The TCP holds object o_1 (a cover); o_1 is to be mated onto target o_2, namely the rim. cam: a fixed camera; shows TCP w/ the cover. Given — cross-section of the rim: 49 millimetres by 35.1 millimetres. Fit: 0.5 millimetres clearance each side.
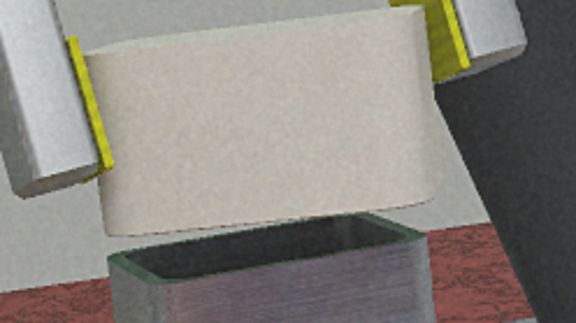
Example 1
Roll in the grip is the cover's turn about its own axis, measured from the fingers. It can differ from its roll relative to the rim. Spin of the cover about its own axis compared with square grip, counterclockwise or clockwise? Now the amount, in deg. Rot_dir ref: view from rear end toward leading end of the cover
27° clockwise
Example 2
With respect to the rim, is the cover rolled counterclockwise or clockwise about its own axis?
clockwise
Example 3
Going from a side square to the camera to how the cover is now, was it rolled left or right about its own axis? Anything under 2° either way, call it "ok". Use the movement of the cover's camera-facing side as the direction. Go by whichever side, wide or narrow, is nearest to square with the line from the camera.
left
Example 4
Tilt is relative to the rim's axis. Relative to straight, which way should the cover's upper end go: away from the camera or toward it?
Its upper end should go toward the camera.
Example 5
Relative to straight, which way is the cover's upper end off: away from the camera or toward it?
Its upper end is off away from the camera.
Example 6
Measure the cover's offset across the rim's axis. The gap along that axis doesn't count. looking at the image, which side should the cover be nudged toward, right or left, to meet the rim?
left
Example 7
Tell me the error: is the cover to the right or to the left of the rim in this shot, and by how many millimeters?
To the right, 3 millimeters
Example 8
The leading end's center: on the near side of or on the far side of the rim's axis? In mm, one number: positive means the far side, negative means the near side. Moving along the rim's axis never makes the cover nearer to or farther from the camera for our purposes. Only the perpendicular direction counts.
-3
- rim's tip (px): (263, 246)
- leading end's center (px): (277, 206)
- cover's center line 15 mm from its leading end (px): (266, 117)
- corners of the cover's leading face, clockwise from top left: (95, 240), (145, 205), (447, 173), (429, 206)
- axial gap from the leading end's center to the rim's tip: 7 mm
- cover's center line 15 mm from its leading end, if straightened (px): (267, 118)
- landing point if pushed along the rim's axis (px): (282, 246)
